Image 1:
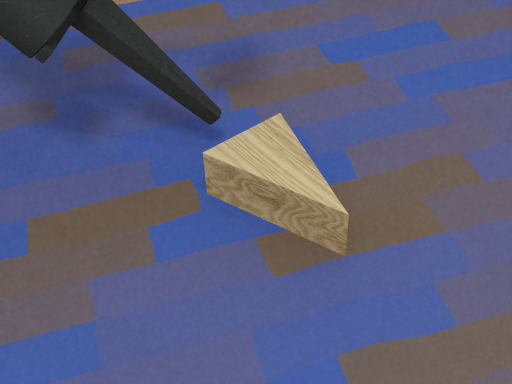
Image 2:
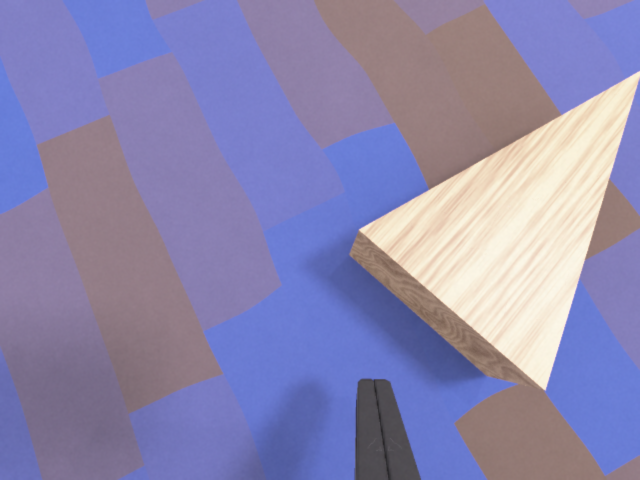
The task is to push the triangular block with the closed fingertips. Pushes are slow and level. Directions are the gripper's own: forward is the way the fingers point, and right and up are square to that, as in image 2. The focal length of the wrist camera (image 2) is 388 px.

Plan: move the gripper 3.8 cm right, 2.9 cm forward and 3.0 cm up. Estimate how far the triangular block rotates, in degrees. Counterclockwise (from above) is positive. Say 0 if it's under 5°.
0
